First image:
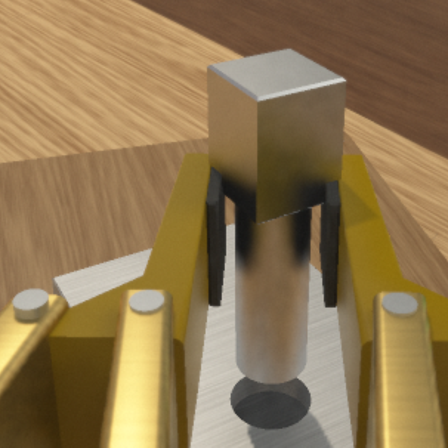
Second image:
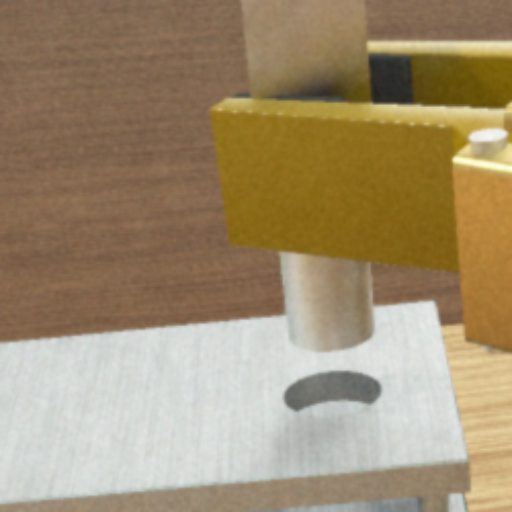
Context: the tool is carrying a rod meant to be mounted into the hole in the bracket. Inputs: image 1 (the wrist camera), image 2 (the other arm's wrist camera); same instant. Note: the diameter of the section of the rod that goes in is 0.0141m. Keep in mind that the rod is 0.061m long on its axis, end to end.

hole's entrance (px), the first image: x=270, y=398
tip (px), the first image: x=271, y=358
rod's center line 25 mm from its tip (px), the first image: x=272, y=252
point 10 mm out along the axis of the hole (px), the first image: x=271, y=359
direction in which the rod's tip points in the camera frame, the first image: [0.00, 0.92, 0.39]
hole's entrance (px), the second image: x=332, y=392
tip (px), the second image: x=331, y=333
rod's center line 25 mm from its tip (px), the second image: x=318, y=185
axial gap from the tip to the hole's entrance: 11.1 mm
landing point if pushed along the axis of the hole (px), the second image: x=337, y=393
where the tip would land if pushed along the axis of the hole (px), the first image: x=270, y=401
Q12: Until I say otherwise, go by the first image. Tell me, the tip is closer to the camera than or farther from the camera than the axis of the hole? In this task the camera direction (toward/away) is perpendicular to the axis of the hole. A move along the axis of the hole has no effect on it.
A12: closer
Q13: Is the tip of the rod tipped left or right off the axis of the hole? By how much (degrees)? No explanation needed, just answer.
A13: 0 deg
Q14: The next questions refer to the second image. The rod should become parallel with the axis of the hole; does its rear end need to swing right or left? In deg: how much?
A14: 0 deg
